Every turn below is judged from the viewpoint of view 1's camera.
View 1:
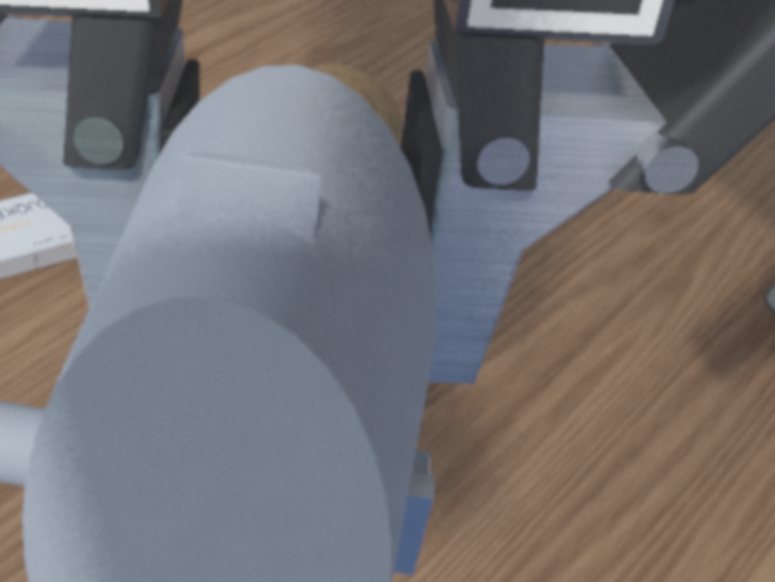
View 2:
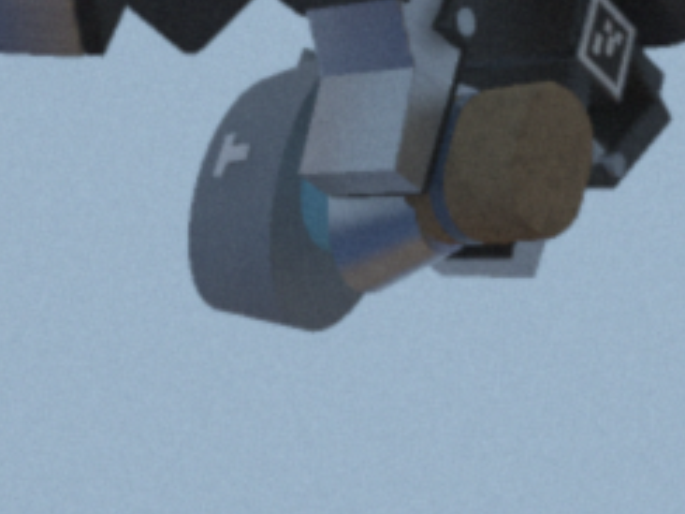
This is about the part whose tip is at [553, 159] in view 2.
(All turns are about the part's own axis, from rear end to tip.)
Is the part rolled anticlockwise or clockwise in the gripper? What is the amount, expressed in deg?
3° clockwise
